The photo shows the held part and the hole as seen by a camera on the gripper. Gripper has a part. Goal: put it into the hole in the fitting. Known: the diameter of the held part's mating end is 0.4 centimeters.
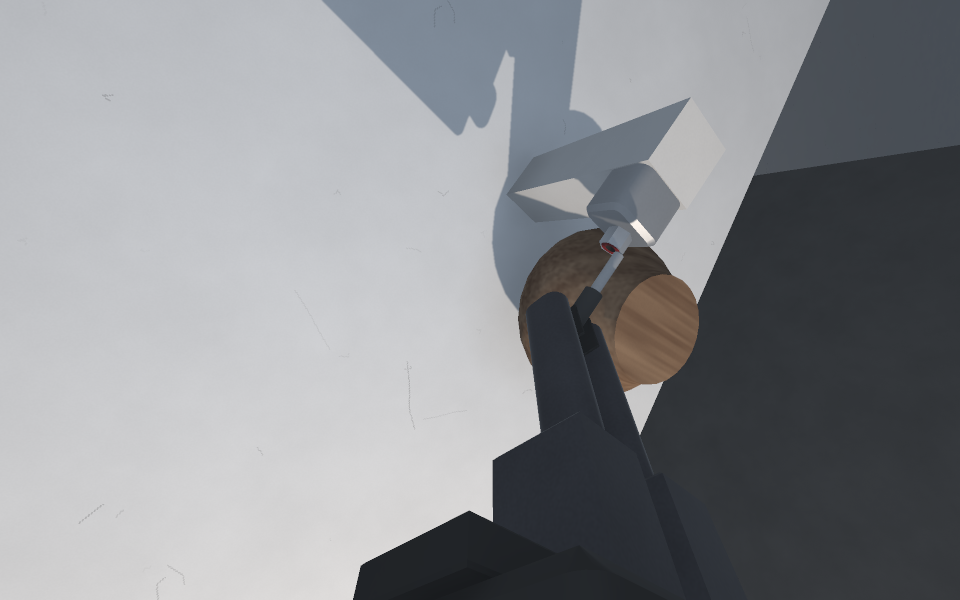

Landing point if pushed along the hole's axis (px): (622, 248)

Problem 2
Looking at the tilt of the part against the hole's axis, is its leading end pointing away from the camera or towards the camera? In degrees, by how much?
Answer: 0°

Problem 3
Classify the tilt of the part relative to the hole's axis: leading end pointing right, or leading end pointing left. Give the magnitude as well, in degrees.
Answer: 0°
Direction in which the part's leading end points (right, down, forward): [0.57, -0.81, 0.12]
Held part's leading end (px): (619, 253)

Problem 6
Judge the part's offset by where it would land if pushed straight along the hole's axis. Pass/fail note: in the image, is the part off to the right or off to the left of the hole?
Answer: Off to the right

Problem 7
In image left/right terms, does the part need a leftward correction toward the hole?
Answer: Yes
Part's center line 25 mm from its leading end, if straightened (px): (583, 307)

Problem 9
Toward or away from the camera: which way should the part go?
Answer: Away from the camera
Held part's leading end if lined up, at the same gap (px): (607, 253)
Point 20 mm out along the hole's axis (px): (583, 289)
